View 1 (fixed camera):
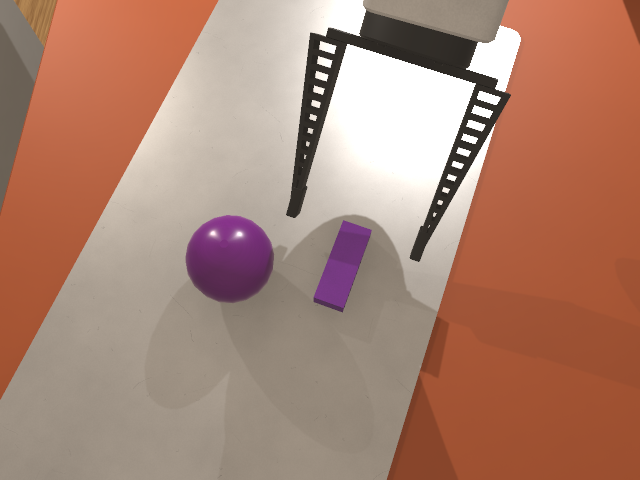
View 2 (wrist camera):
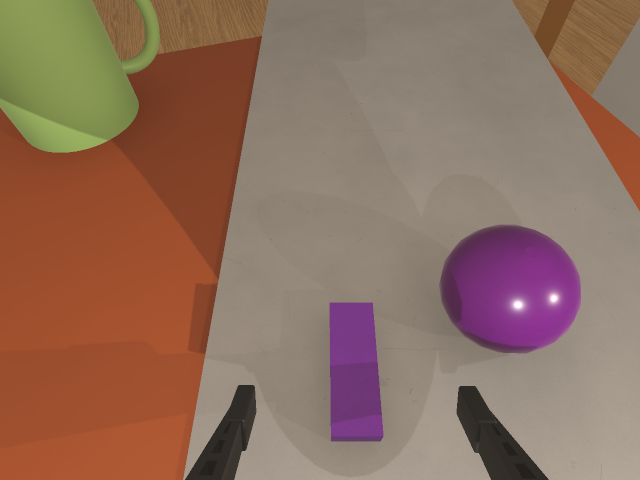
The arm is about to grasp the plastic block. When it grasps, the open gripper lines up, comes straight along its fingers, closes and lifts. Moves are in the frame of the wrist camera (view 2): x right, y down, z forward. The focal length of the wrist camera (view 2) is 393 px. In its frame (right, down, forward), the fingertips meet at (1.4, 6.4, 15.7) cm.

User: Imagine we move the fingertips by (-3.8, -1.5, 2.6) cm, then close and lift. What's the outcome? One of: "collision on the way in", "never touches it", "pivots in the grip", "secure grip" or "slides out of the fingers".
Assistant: collision on the way in

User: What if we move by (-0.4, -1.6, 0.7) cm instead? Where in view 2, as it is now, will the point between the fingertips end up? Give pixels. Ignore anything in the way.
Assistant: (345, 353)

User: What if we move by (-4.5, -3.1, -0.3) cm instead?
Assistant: (241, 323)
